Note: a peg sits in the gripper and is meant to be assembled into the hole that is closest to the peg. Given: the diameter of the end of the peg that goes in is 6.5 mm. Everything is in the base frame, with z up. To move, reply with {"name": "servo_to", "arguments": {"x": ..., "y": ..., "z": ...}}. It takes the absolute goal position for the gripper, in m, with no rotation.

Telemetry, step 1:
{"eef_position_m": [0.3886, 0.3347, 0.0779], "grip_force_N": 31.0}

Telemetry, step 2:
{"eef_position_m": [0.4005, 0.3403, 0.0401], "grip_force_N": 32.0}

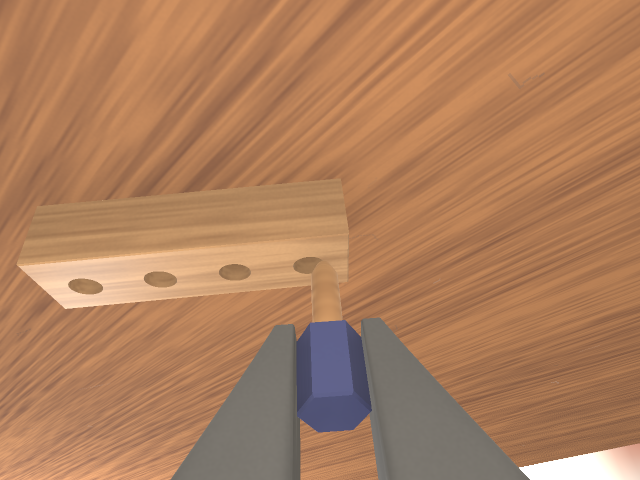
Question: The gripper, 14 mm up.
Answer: {"name": "servo_to", "arguments": {"x": 0.4005, "y": 0.3403, "z": 0.0541}}
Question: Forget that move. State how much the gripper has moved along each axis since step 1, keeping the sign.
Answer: [0.0119, 0.0056, -0.0378]
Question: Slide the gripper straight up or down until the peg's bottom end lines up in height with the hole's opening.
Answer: {"name": "servo_to", "arguments": {"x": 0.4005, "y": 0.3403, "z": 0.0394}}
